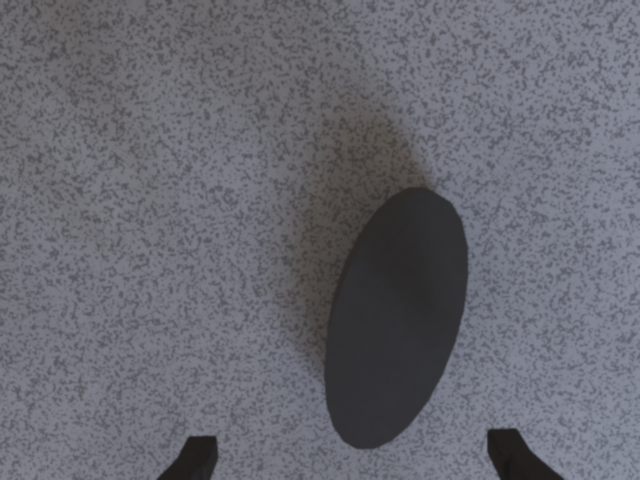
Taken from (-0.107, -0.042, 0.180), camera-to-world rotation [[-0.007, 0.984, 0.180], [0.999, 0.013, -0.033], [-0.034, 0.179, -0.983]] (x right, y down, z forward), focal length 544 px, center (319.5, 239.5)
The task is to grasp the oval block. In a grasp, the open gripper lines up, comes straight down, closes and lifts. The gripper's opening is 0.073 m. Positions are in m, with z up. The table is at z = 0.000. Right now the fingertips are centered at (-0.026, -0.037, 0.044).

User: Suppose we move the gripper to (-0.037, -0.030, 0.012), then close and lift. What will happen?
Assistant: It's held firmly, and lifts cleanly.

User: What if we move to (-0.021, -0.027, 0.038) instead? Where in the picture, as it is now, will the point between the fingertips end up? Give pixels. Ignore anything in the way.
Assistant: (386, 448)

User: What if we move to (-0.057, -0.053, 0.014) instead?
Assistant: (302, 301)
